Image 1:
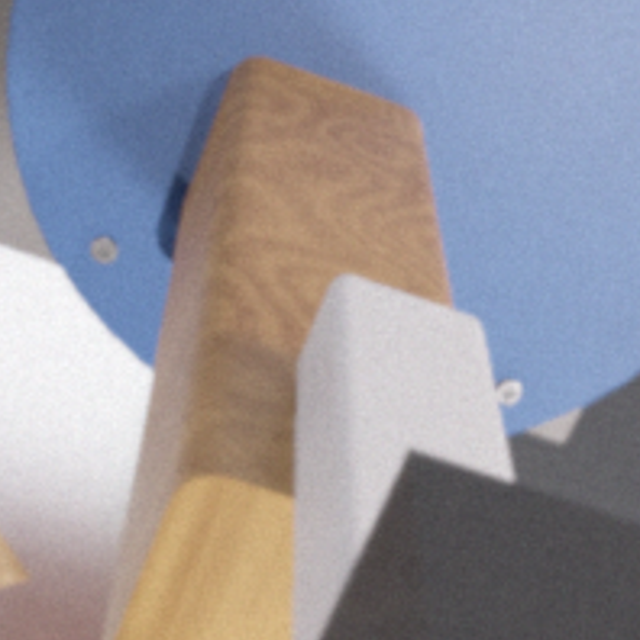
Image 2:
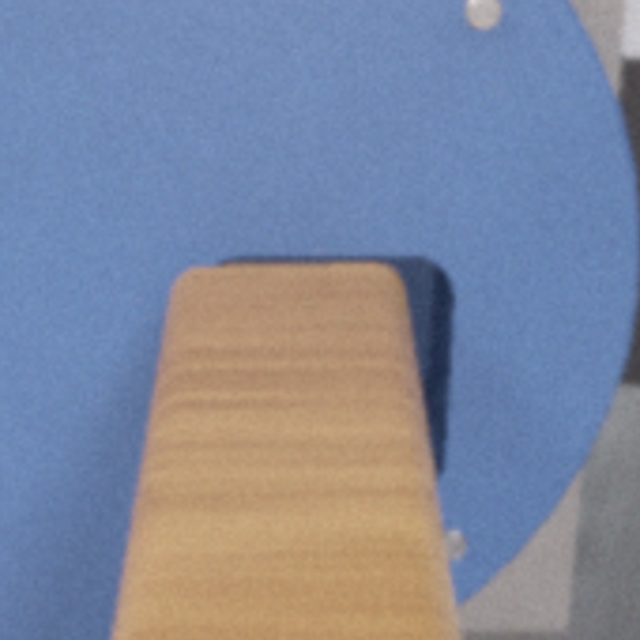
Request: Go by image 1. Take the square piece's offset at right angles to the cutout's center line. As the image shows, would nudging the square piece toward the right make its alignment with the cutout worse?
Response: Yes

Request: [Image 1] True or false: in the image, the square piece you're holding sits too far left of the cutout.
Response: False

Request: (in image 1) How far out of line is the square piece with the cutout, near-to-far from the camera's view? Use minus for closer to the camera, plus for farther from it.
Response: -3.8 mm

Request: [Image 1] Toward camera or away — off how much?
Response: 3.8 mm toward the camera.
